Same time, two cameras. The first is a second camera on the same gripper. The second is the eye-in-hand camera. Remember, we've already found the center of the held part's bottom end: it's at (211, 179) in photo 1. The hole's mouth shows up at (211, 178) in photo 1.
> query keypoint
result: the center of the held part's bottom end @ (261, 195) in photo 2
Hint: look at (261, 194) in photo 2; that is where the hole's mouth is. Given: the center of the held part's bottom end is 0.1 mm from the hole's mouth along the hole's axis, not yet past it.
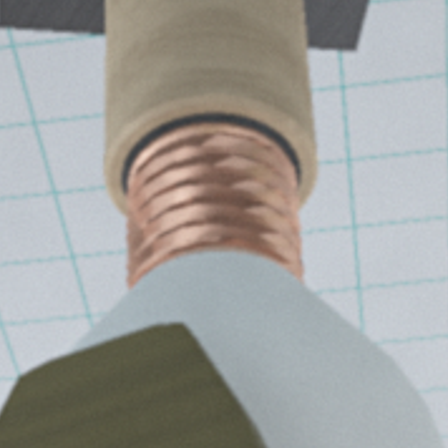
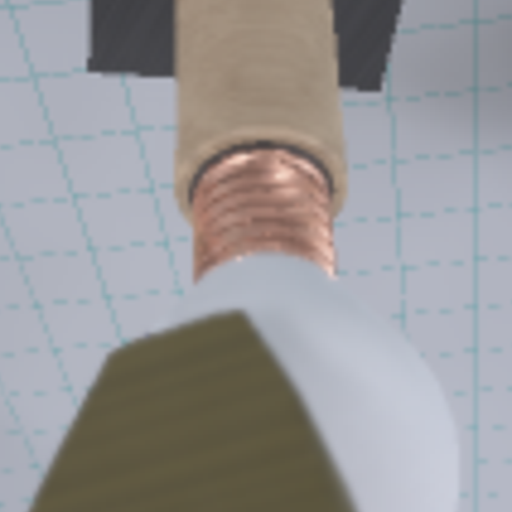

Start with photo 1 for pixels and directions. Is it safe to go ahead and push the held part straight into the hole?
Yes. It's lined up and straight, so push it straight in.

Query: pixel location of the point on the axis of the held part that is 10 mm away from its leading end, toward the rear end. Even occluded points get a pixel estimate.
(215, 288)

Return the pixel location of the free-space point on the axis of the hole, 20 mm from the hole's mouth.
(220, 408)

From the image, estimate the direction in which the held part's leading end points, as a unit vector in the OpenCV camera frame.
[0.00, -0.79, 0.62]

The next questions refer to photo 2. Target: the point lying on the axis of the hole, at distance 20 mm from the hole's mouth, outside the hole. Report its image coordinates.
(268, 381)

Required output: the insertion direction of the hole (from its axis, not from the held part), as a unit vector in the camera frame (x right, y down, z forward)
[0.00, -0.79, 0.62]

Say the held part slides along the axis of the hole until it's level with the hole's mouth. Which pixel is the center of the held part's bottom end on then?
(261, 194)

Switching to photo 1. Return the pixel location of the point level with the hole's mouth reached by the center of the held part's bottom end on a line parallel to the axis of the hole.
(211, 178)
